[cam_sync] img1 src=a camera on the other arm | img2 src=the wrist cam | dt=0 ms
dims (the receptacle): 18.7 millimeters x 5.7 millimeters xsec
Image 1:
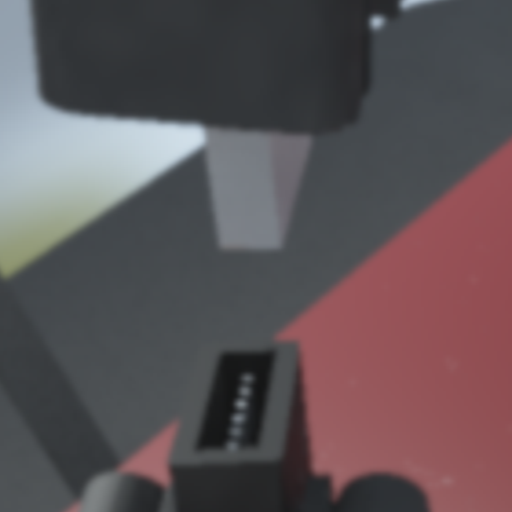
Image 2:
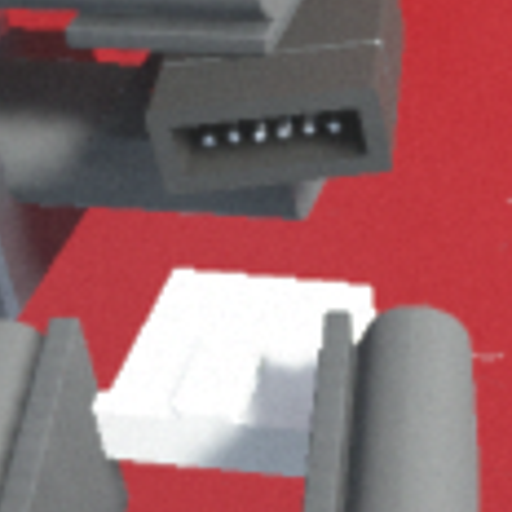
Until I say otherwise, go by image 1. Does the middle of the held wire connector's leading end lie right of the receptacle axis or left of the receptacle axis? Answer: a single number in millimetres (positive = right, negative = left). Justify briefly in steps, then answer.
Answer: Leading end at (268, 192), receptacle at (238, 397)
Gap along the axis ≈ 19.3 mm
Pushed straight in, it lands at (290, 386)
Its miss has a component of 53.6 px right
Scale that way ≈ 10.85 px/mm
Offset = 53.6 / 10.85 = 4.9 mm
Answer: 4.9
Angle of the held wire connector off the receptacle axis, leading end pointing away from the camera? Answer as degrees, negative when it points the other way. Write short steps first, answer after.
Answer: If it were straight, the held wire connector would be seen about 69° from end-on
It's seen about 59° from end-on
Its tail end leans 69 - 59 = 10° closer to the camera, so its leading end points farther from the camera
Answer: 10
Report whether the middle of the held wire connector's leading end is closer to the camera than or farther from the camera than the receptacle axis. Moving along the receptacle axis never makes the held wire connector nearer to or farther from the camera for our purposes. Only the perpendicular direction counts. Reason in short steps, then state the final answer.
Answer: Image 1: leading end at (268, 192), receptacle at (238, 397)
Image 2: leading end at (275, 298), receptacle at (269, 142)
Let g be the gap along the axis, d the offset away from image 1's camera, and s the offset to the right in image 1
s ≈ 4.9 mm
In image 1 it looks 17.3 mm out along the axis: 0.88 g + 0.48 d - 0.01 s = 17.3
In image 2 it looks 3.3 mm across the axis (right is positive): 0.87 d + 0.5 s = 3.3
Solving: g = 19.2 mm, d = 1.0 mm
Answer: Farther
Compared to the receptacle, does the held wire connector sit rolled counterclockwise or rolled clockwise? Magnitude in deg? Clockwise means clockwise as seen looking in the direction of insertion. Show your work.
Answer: Across its leading end, its midline runs from (240, 191) to (297, 193)
Matched to the receptacle, that would run from (239, 193) to (297, 192)
So it's rolled about 5° clockwise
Answer: 5 degrees clockwise
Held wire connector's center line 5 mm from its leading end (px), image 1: (262, 142)
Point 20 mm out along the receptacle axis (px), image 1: (210, 194)
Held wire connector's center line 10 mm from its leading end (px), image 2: (243, 372)
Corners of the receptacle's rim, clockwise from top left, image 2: (169, 127), (358, 107), (369, 156), (183, 176)
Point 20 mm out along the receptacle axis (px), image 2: (245, 263)
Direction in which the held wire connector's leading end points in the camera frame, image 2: [0.16, -0.62, 0.77]
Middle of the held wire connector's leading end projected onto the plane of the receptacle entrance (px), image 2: (296, 180)
